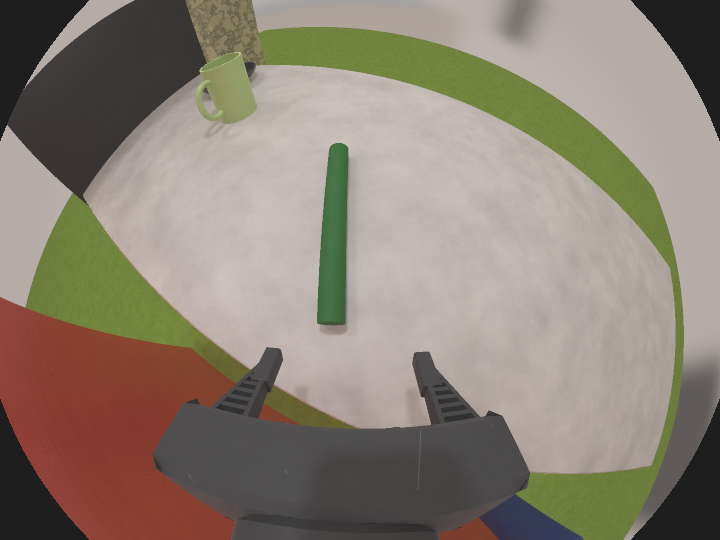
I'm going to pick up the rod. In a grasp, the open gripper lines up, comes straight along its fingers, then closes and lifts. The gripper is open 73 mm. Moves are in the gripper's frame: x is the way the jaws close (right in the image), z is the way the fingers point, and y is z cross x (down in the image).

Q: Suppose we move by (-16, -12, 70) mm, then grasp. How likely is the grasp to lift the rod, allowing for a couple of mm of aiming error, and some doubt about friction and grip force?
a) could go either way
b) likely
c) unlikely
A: a

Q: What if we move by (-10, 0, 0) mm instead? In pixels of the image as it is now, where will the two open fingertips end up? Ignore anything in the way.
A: (265, 353) and (394, 359)

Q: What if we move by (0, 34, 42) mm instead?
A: (303, 353) and (396, 355)

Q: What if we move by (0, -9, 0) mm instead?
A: (280, 342) and (415, 346)
